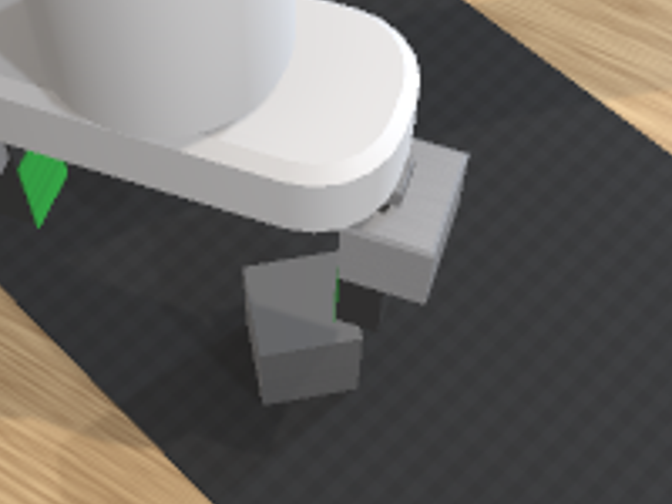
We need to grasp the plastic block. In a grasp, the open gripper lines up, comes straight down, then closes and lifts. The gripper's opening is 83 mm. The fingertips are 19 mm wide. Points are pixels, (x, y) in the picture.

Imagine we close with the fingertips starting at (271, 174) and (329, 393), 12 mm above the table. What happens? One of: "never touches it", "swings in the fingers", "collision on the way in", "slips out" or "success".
success
